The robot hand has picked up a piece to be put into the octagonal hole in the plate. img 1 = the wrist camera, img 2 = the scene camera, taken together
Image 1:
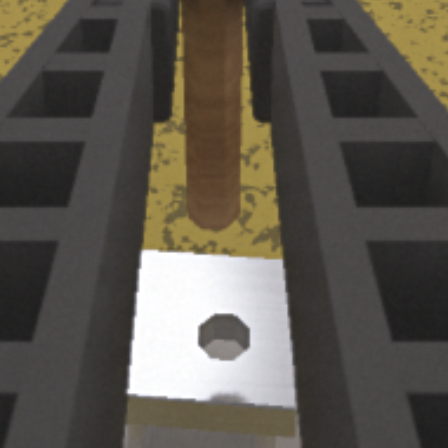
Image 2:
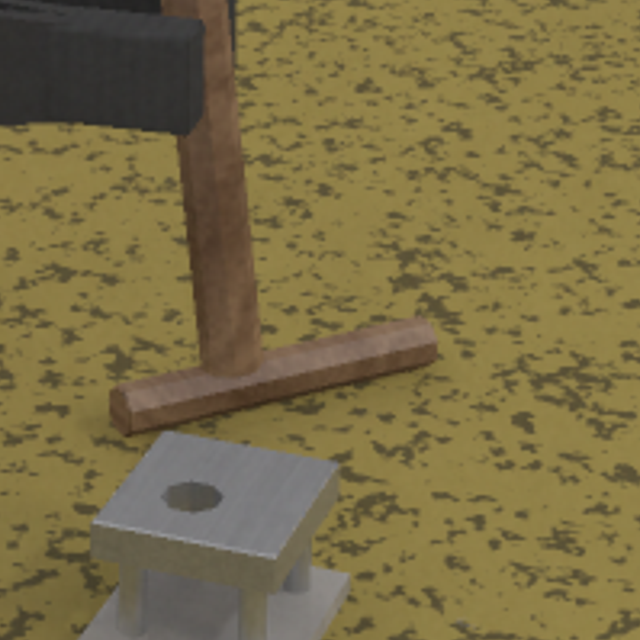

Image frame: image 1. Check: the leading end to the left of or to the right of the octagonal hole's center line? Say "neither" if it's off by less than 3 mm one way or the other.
neither
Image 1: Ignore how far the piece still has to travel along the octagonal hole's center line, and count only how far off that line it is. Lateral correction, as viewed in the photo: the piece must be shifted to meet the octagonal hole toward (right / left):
Right
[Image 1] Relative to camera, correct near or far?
Near
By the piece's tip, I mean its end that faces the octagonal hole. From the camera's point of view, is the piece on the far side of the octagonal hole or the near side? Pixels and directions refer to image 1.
The far side
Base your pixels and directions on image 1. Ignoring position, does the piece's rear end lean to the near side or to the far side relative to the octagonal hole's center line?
near side
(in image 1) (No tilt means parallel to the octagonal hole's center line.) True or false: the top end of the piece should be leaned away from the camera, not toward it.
True
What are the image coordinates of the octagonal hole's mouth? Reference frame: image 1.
[223, 336]
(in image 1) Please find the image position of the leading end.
[213, 209]
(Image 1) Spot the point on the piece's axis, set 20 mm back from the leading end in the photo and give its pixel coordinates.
[213, 128]
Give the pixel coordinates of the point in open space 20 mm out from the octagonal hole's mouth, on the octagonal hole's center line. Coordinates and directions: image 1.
[224, 254]
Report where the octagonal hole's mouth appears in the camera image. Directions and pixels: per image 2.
[192, 497]
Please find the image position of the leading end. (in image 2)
[232, 366]
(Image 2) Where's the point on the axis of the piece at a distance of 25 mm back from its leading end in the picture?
[218, 226]
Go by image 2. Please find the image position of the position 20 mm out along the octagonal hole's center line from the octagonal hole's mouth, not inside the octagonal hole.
[193, 390]
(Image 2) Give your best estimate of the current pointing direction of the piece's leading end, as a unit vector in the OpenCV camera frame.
[0.10, 0.94, 0.32]
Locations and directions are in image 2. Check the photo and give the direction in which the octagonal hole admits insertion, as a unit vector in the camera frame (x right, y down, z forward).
[-0.01, 0.93, 0.36]
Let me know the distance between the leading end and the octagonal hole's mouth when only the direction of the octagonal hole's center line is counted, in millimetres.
24.5
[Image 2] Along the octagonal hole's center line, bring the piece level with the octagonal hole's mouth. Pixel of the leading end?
[230, 496]
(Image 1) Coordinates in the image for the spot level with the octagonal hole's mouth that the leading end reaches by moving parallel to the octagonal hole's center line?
[213, 308]
